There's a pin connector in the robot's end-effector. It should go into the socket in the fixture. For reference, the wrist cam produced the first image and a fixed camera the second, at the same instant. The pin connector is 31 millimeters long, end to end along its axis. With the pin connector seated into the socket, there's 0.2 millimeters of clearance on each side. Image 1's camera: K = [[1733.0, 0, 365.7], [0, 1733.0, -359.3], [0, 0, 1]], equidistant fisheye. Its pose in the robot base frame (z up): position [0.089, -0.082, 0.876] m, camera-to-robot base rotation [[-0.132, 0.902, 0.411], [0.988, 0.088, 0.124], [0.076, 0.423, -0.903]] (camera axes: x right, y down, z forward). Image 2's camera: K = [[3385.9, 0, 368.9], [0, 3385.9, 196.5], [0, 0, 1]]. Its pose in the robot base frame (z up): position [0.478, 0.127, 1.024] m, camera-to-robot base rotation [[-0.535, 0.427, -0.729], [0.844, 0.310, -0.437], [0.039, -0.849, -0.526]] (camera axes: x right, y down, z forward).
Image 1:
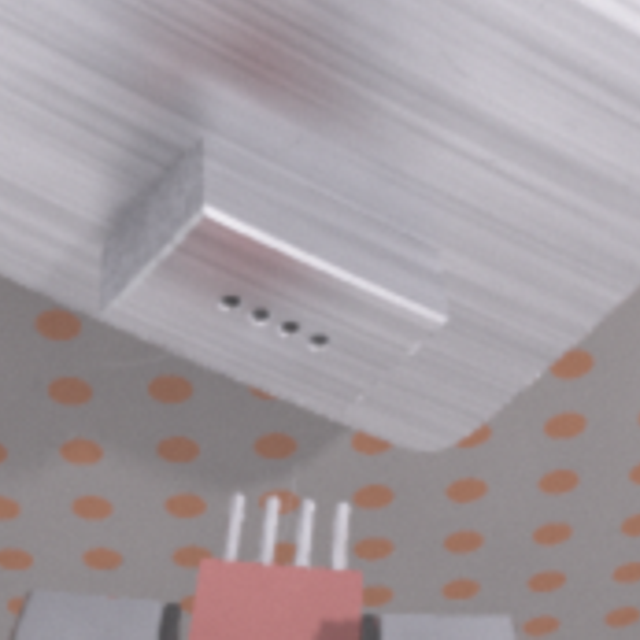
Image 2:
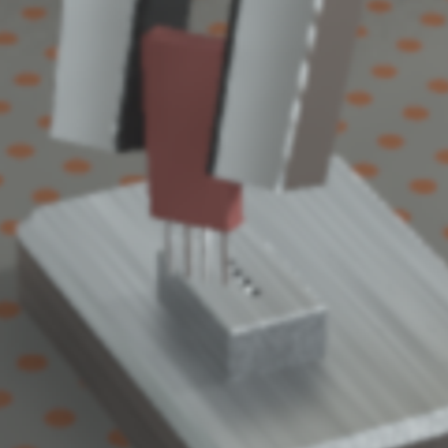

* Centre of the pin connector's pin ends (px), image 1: [289, 502]
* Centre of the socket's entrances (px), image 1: [275, 323]
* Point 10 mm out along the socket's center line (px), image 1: [280, 430]
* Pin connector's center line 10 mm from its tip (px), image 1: [279, 604]
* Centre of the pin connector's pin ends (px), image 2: [198, 278]
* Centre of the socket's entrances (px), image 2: [241, 276]
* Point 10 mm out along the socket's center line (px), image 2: [242, 209]
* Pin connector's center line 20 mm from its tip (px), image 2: [192, 125]
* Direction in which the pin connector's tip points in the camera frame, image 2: [0.02, 0.92, 0.39]
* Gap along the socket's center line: 7.0 mm
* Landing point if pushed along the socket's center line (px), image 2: [197, 326]
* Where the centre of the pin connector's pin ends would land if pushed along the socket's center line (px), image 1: [285, 430]

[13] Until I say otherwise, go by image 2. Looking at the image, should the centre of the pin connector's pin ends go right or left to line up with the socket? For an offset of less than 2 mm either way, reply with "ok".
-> Right

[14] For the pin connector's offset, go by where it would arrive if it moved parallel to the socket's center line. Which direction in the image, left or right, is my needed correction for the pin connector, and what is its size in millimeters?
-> Right, 5.2 mm

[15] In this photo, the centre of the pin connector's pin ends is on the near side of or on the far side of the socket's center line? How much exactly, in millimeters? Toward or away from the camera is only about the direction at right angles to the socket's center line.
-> 11.3 mm to the near side

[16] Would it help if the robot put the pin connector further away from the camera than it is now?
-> Yes

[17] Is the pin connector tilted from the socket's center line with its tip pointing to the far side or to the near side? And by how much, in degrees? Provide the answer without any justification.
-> 9 deg to the near side

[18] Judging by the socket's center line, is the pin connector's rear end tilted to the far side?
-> Yes

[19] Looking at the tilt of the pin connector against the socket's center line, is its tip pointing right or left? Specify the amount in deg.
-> 3 deg right

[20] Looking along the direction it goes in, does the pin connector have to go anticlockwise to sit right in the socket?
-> No

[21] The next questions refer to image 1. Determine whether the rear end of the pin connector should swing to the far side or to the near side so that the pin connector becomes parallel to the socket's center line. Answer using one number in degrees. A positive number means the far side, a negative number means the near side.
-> 7

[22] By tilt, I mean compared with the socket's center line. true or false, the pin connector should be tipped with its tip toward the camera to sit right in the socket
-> true
